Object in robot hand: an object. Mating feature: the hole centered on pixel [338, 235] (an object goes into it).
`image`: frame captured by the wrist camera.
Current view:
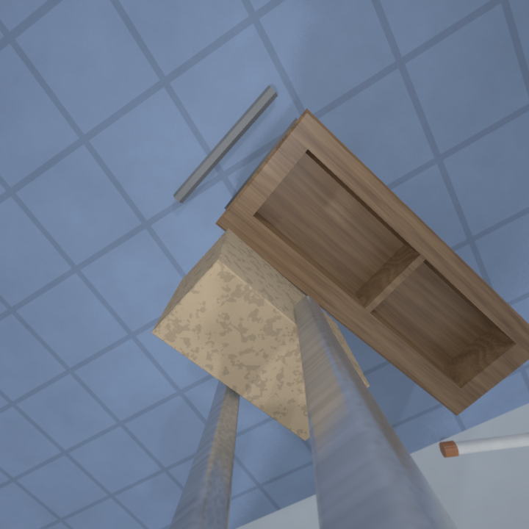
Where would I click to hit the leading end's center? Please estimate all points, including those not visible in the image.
(261, 301)
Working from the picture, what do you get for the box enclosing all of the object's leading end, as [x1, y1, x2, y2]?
[183, 229, 333, 363]
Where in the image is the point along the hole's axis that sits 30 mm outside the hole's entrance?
(358, 256)
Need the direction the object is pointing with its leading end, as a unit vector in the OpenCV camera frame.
[-0.06, -0.32, 0.95]
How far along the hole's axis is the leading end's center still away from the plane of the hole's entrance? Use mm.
10.3 mm
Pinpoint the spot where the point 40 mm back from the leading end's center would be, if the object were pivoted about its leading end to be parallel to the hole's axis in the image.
(259, 359)
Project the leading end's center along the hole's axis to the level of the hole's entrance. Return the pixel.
(261, 291)
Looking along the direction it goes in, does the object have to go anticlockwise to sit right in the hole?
Yes
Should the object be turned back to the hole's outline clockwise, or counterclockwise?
counterclockwise
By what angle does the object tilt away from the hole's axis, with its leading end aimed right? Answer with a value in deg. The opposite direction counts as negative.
-3
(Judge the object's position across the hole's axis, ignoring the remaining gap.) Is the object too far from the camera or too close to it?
Too far from the camera, by 14.0 mm.
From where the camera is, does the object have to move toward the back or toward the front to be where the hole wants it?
front
